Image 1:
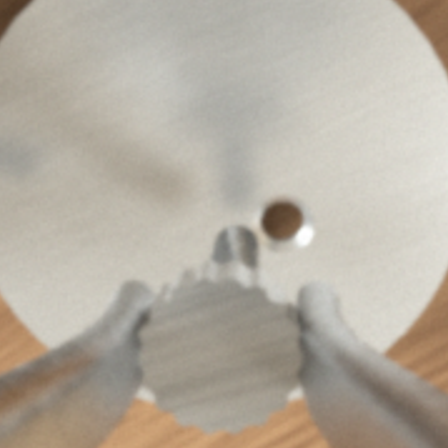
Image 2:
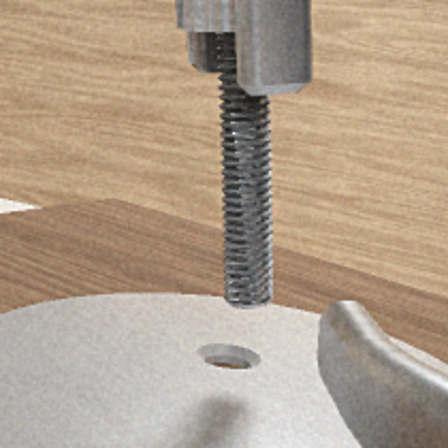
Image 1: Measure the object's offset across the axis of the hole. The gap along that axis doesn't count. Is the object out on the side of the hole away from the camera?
No

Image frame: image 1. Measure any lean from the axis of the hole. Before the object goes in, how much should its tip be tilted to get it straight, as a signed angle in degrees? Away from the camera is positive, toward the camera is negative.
-9°

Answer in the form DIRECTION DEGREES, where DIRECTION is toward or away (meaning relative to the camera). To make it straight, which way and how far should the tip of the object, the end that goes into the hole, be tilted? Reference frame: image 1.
toward 9

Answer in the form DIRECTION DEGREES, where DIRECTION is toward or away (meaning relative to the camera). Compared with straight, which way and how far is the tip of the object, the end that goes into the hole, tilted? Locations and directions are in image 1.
away 9

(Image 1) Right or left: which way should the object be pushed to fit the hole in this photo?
It should be pushed to the right.

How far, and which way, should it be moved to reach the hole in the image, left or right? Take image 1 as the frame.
10.5 mm right
